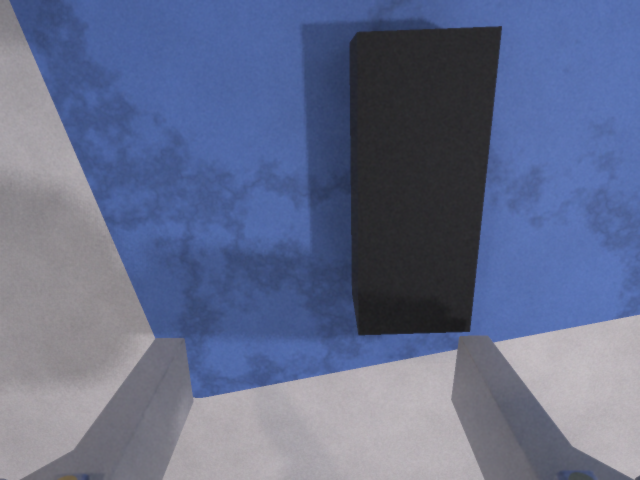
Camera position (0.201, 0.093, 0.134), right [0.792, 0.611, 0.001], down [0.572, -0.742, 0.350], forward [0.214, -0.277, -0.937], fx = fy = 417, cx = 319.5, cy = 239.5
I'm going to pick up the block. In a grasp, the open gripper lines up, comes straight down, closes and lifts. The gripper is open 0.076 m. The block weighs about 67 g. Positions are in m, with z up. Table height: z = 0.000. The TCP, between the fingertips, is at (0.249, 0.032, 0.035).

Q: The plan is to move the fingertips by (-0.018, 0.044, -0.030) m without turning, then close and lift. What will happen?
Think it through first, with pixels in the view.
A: Open fingertips: (241, 188) and (482, 186)
Their height above the table: 0.005 m
Way in: clear.
The fingers overlap it by 0.022 m from their tips.
Width at the pads: 0.032 m
Once gripped, the pads press on it head-on.
Weight: about 67 g
Center of mass: (410, 189), 0.001 m horizontally from the middle of where it's gripped
The pads can hold that.
Answer: It's held firmly, and lifts cleanly.
